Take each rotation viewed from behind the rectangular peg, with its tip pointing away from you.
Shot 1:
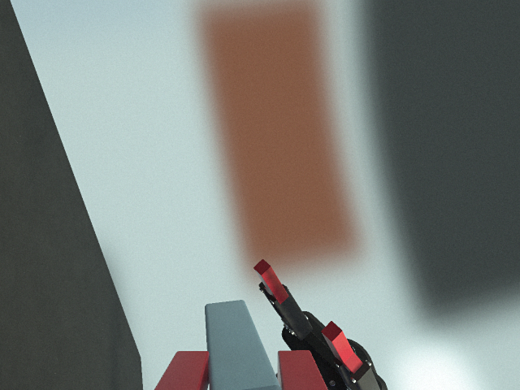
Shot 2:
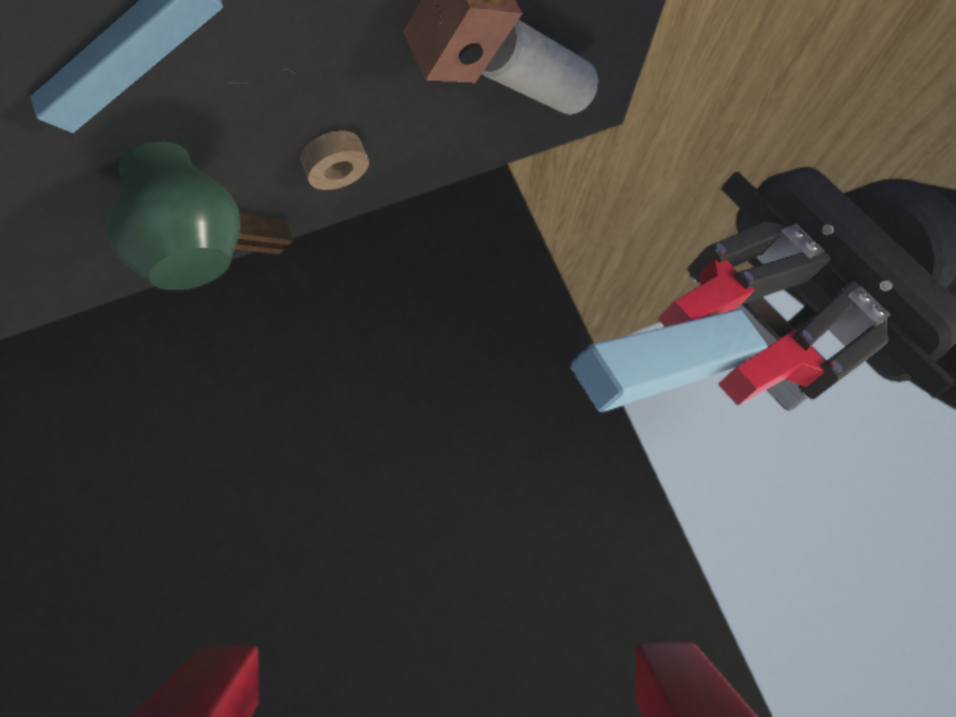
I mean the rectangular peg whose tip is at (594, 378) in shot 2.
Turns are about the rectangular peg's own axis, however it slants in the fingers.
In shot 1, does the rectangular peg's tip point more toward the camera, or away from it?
Away

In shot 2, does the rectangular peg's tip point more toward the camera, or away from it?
Toward

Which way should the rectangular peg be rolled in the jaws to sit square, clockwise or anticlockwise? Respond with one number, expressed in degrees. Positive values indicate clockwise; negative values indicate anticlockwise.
5

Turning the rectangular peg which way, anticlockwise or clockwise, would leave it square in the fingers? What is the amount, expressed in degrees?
Clockwise, 5°
